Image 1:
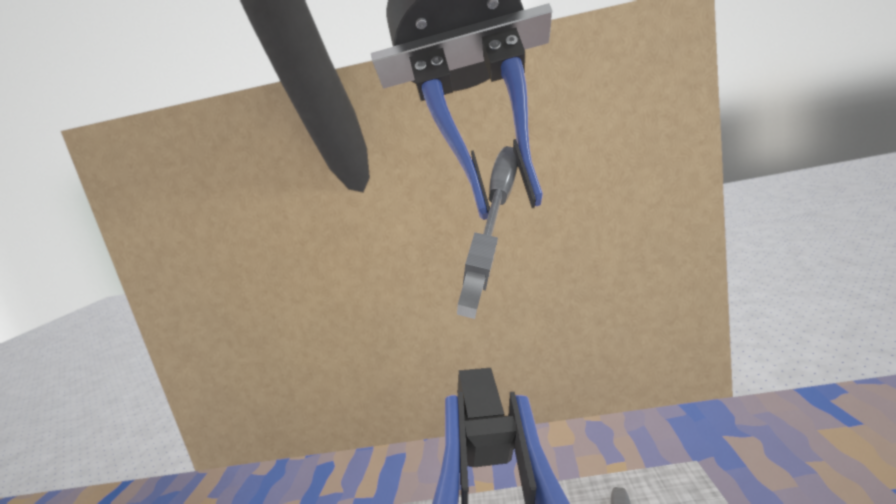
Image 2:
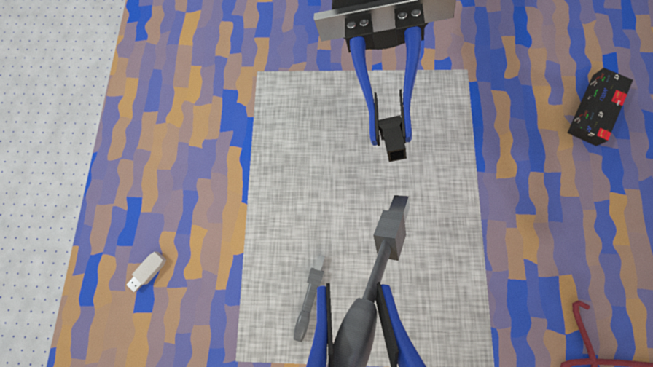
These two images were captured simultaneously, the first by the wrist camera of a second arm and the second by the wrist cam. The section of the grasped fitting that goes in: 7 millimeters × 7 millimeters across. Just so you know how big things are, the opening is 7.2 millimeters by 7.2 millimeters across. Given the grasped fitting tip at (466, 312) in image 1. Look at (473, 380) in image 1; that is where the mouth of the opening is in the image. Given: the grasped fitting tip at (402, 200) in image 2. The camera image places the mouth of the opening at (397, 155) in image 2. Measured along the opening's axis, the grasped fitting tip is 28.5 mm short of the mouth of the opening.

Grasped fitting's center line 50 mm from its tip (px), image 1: (494, 210)
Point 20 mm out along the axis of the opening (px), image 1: (462, 332)
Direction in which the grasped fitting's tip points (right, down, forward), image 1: [-0.25, 0.77, -0.59]
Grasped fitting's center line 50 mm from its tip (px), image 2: (372, 288)
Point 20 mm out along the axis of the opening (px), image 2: (404, 186)
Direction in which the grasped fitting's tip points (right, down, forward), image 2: [0.39, -0.62, 0.68]
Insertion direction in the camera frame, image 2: [-0.06, -0.83, 0.56]
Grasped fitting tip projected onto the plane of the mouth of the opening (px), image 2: (391, 154)
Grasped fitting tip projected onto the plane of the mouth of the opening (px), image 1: (483, 376)

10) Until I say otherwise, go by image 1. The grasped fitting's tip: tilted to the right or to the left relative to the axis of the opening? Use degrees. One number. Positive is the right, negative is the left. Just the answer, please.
-26

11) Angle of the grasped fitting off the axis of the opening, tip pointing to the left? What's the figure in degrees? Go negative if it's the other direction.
+26

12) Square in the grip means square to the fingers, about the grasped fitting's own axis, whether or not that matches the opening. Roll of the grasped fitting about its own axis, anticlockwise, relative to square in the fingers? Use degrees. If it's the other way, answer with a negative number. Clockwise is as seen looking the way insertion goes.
+14

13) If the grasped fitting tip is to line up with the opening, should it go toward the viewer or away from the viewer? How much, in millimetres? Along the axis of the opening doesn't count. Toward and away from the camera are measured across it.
Away, 0.6 mm

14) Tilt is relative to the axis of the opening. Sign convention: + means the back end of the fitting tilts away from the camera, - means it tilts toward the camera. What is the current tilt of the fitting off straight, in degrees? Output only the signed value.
-15

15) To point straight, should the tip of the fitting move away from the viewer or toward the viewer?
toward

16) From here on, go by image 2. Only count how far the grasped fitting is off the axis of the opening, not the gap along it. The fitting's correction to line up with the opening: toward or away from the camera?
Away

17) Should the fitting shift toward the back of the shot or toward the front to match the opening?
Toward the back
